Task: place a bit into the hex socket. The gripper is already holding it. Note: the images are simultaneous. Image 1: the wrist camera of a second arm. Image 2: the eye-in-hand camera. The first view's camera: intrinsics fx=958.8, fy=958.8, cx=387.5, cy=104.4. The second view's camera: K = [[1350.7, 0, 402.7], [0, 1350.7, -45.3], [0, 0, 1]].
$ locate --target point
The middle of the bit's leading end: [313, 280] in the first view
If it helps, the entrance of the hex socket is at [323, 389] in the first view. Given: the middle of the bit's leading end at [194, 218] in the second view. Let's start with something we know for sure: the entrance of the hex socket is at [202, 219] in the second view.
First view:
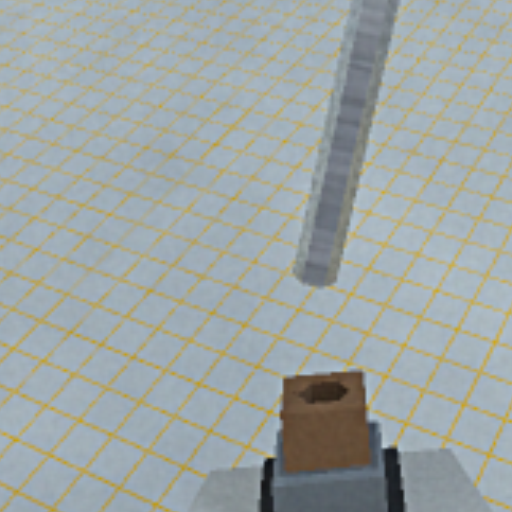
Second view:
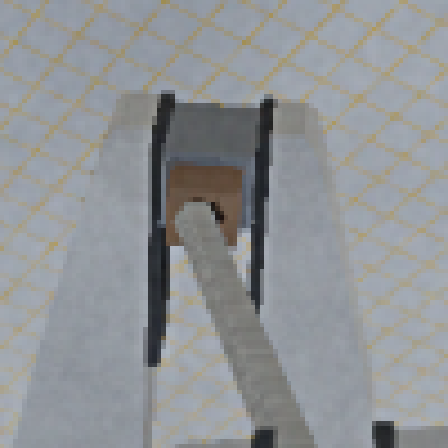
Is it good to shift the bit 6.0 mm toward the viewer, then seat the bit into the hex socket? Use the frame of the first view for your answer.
Not yet. Tilt the bit's tail end 16 degrees to the left, pivoting on its tip. Twist it 5 degrees anticlockwise, as seen from its tail end. Then make that move, and guide it straight in.
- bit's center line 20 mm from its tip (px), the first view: [349, 117]
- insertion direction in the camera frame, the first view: [0.06, 0.98, 0.19]
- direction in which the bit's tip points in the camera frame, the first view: [-0.22, 0.96, 0.16]
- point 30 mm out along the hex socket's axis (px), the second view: [178, 350]
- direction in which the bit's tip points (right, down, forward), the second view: [-0.33, -0.29, 0.90]
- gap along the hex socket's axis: 10.9 mm
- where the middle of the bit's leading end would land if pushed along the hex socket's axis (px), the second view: [201, 178]
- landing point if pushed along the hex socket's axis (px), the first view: [320, 365]
